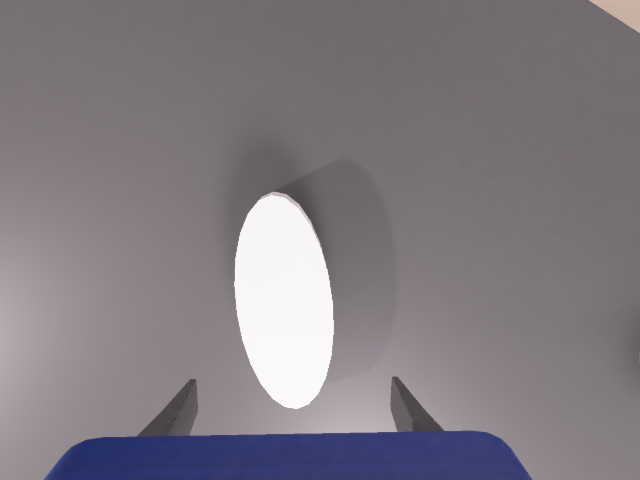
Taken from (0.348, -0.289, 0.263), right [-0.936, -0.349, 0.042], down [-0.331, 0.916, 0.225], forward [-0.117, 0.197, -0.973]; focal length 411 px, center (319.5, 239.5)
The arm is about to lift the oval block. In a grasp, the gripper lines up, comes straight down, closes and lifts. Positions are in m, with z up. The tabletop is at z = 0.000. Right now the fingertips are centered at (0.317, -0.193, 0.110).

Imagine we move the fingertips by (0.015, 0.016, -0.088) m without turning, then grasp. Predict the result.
The fingers miss it, and close on air.
